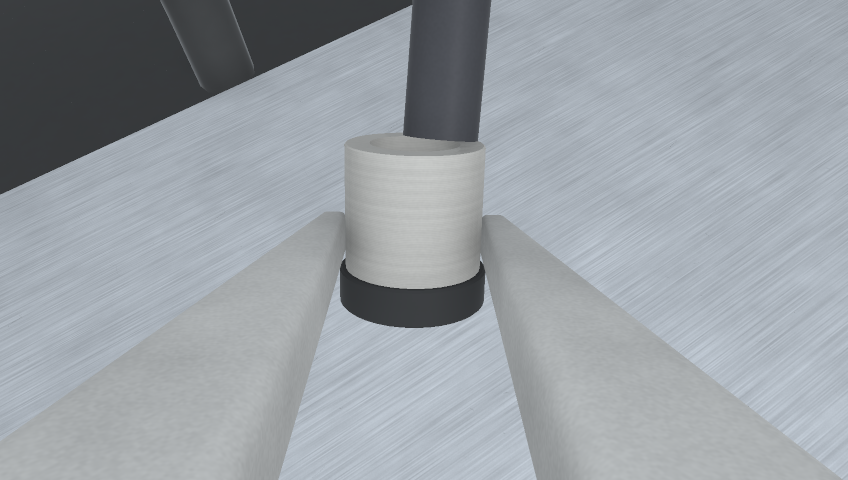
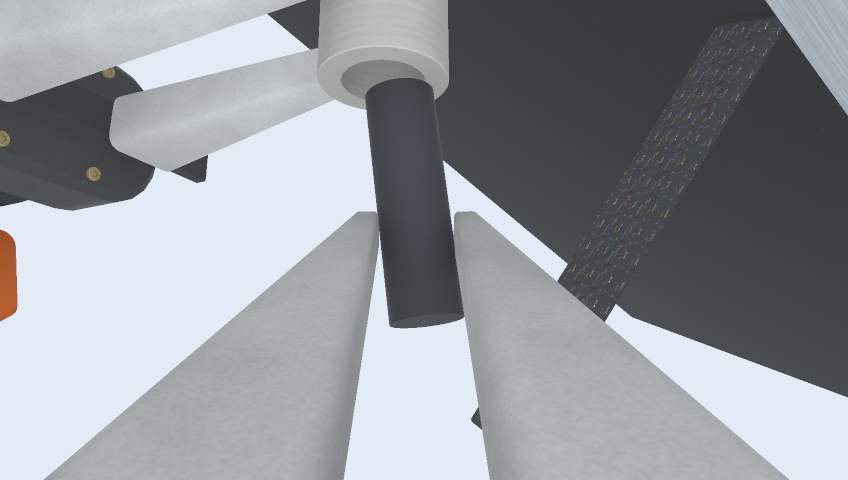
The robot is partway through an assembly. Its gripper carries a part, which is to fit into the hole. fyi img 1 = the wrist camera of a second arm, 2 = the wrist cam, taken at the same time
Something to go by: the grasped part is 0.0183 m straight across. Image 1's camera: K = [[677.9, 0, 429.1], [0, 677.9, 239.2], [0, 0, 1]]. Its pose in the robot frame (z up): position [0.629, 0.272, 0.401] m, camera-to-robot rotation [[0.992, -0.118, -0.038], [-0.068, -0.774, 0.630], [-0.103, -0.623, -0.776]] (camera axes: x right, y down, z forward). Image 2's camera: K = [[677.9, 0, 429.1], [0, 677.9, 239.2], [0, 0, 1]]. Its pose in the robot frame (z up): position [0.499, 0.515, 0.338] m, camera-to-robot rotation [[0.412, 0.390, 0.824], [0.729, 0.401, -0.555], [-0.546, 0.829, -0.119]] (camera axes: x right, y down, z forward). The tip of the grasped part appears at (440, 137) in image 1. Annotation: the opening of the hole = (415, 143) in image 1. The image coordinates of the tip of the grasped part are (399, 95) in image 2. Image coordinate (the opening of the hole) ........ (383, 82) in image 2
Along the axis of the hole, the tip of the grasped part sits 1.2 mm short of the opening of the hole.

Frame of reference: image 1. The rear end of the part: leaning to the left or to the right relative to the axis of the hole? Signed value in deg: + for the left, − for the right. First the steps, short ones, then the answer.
Tip at (440, 137)
30 mm back along its center line: (451, 8)
If it were straight, that would be at (444, 7)
The difference has a component of 7.2 px to the right
At about 4.32 px/mm, that's 7.2 / 4.32 = 1.7 mm
Its rear end leans asin(1.7 / 30) = 3° that way, so its tip points to the left
Answer: -3
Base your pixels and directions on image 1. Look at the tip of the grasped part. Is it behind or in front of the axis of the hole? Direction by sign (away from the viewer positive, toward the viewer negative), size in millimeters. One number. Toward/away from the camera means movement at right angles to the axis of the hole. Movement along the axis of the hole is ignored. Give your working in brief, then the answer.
Image 1: tip at (440, 137), hole at (415, 143)
Image 2: tip at (399, 95), hole at (383, 82)
Let g be the gap along the axis, d the offset away from image 1's camera, and s the offset to the right in image 1
s ≈ 6.1 mm
In image 1 it looks 1.4 mm out along the axis: 0.99 g + 0.17 d = 1.4
In image 2 it looks 4.2 mm across the axis (right is positive): 0.88 d + 0.48 s = 4.2
Solving: g = 1.2 mm, d = 1.4 mm
Answer: 1.4
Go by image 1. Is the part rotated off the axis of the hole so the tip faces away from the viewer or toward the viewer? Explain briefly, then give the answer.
If it were straight, the part would be seen about 81° from end-on
It's seen about 87° from end-on
Its rear end leans 87 - 81 = 6° away from the viewer, so its tip points toward the viewer
Answer: Toward
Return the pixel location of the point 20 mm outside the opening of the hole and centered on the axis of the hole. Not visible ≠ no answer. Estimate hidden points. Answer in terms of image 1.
(416, 57)
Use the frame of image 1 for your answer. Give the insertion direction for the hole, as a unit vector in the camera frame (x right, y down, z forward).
[-0.03, 0.95, 0.30]
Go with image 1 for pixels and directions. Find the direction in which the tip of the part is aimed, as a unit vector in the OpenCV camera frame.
[-0.08, 0.98, 0.20]
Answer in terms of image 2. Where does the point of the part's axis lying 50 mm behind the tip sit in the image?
(421, 278)
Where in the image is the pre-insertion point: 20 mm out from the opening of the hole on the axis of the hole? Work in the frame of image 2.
(382, 153)
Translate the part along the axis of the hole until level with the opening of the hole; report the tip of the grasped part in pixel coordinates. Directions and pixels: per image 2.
(399, 91)
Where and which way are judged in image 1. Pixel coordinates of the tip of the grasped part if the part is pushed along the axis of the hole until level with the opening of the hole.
(440, 142)
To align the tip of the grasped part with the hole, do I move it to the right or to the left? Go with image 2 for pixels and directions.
Left
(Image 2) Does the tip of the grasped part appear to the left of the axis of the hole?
No
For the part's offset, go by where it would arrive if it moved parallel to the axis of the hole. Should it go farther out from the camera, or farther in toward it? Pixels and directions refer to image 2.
Farther in toward the camera, 4.7 mm.
